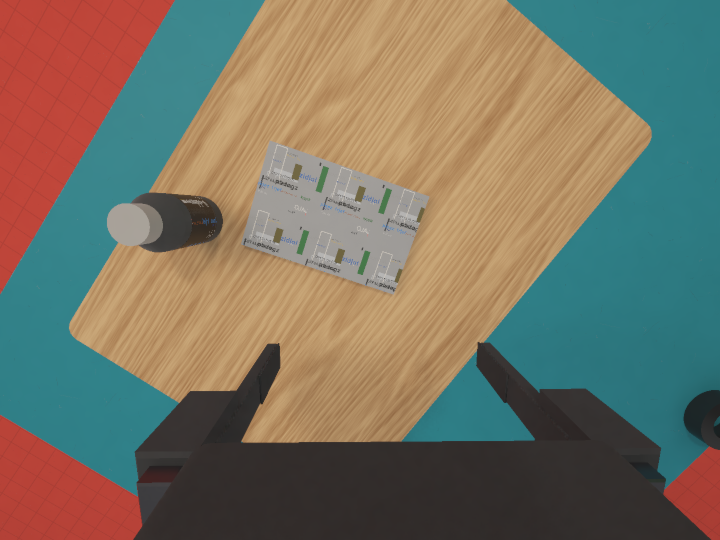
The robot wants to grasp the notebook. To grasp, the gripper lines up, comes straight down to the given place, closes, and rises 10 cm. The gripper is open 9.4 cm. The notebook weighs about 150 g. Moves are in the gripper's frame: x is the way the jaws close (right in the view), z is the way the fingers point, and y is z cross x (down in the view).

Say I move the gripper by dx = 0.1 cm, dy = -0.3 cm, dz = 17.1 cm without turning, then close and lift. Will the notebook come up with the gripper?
No.
